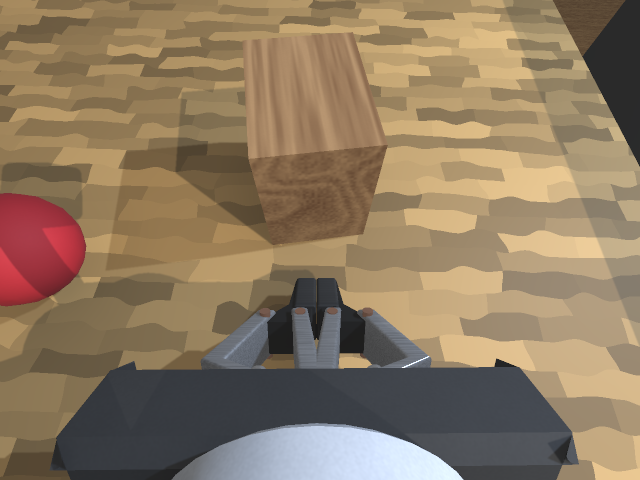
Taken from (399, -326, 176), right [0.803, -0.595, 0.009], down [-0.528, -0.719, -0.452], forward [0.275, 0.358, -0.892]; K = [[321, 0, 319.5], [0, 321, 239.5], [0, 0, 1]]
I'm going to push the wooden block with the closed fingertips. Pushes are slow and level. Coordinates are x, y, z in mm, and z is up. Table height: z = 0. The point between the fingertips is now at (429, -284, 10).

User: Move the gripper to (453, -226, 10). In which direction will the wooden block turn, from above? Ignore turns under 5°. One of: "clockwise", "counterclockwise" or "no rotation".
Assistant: clockwise

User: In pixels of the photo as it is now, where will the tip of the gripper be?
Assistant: (292, 198)

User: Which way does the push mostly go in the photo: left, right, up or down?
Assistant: up

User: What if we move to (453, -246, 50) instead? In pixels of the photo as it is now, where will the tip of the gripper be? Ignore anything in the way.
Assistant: (310, 180)

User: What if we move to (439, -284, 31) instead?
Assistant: (331, 269)

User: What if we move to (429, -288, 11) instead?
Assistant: (320, 298)

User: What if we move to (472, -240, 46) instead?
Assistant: (331, 159)

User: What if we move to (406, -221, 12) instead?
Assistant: (220, 230)
